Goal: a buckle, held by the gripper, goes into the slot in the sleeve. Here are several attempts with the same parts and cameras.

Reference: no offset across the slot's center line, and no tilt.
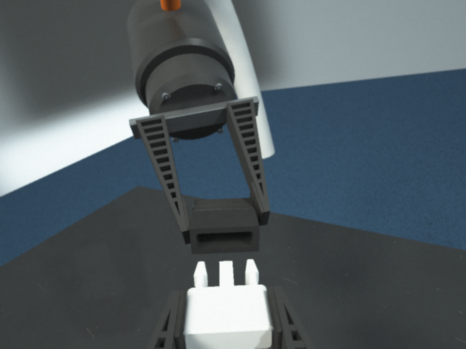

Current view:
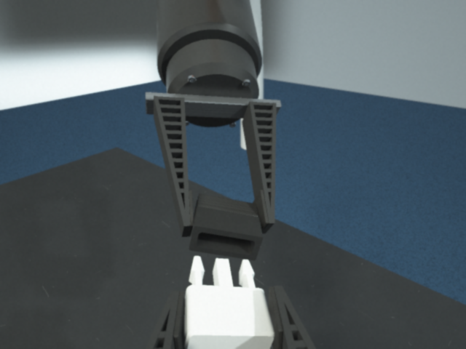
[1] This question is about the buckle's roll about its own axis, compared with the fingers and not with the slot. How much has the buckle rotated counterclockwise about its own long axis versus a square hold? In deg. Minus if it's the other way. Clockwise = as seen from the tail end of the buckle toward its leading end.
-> -13
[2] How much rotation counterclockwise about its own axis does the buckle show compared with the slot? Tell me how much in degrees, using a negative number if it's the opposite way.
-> 1
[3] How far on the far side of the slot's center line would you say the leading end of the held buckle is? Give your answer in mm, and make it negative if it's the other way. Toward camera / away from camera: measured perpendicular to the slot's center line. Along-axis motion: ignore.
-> -3
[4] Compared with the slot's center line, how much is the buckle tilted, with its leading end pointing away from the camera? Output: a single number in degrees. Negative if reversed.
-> -1
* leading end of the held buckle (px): [220, 264]
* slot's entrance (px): [225, 243]
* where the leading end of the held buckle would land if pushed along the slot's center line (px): [220, 238]

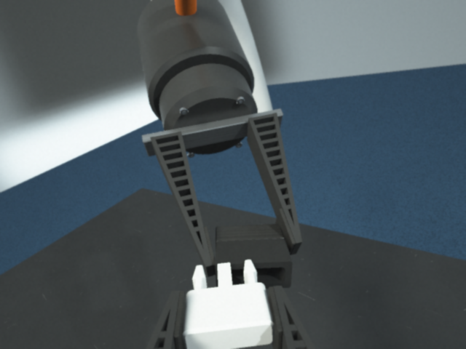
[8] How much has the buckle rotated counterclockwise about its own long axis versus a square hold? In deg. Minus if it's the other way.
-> 4
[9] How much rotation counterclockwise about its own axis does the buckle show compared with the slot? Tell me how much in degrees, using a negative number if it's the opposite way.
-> 3
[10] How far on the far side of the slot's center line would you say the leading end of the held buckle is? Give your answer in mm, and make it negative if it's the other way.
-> -6
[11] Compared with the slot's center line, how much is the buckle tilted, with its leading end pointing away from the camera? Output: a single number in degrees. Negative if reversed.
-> 4
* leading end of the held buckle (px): [224, 270]
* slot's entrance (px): [253, 276]
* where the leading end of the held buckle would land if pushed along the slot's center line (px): [224, 268]

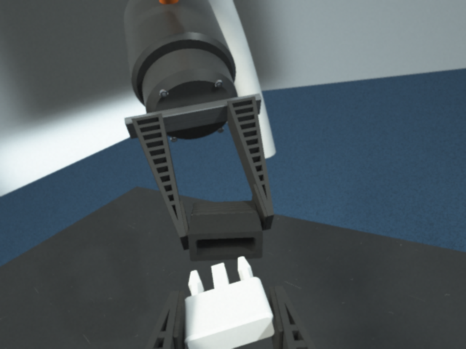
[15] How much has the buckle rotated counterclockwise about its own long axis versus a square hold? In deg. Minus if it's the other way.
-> 12
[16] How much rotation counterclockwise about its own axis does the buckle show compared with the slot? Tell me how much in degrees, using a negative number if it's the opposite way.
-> 12
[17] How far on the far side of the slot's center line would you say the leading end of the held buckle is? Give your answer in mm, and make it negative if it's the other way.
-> 5
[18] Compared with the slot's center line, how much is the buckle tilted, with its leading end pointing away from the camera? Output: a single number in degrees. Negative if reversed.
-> 4
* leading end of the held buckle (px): [219, 271]
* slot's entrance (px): [225, 246]
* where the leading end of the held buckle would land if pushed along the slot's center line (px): [219, 255]

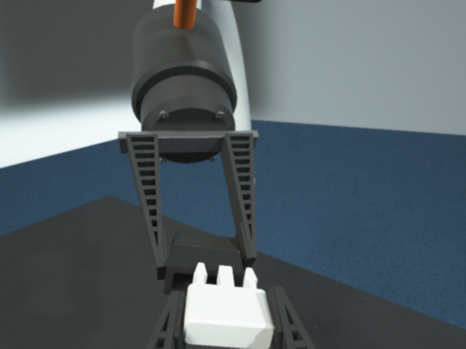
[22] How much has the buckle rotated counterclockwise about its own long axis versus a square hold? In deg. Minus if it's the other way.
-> -11
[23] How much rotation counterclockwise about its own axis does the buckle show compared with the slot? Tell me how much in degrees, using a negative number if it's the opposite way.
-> 0
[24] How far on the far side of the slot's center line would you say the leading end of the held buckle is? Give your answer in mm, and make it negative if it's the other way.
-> -6
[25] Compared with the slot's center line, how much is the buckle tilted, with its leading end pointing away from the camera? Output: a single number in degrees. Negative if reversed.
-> 4
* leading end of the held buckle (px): [224, 273]
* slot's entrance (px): [203, 284]
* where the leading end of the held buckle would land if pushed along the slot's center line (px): [224, 272]

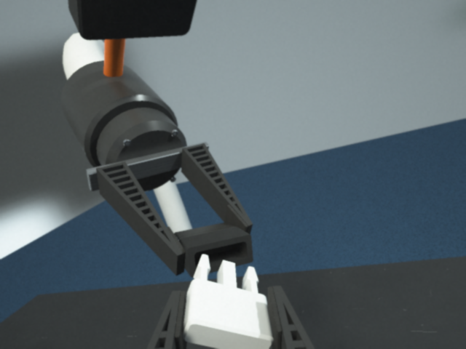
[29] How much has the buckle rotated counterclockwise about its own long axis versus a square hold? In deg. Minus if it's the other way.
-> -21
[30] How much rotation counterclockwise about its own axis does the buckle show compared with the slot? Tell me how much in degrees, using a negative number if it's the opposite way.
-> -21
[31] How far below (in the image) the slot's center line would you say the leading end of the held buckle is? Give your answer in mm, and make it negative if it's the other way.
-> -2
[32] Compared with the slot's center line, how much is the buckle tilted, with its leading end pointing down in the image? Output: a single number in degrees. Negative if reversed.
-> -18
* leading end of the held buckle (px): [225, 267]
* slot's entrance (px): [221, 255]
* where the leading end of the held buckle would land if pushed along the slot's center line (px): [210, 253]

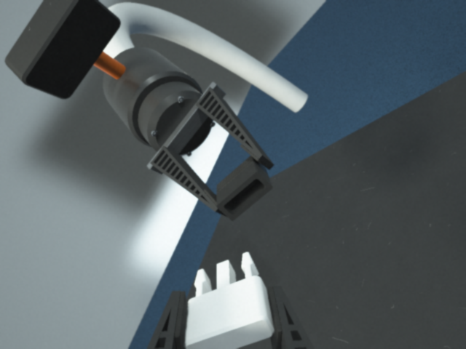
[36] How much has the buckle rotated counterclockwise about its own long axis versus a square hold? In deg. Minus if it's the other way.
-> 22
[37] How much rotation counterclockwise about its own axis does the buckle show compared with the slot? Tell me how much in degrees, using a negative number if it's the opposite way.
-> -20
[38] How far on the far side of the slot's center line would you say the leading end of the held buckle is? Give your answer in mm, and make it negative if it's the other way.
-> 1
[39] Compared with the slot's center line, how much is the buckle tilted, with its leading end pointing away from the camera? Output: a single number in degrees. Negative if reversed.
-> 0
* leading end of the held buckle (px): [226, 267]
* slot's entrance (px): [244, 197]
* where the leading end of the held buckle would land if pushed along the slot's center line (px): [223, 200]

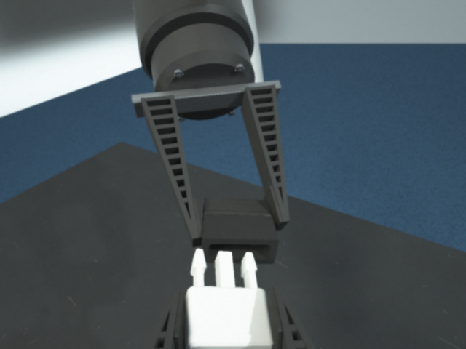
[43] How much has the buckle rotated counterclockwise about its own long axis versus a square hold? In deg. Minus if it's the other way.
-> -15
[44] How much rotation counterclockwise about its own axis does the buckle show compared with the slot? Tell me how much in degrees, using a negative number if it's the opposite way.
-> -9
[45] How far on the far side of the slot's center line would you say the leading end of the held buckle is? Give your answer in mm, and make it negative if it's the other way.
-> -6
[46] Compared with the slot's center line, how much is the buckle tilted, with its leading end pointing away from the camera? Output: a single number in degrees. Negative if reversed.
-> -13
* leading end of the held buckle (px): [222, 255]
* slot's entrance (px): [239, 251]
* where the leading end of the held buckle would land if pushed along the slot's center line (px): [222, 243]
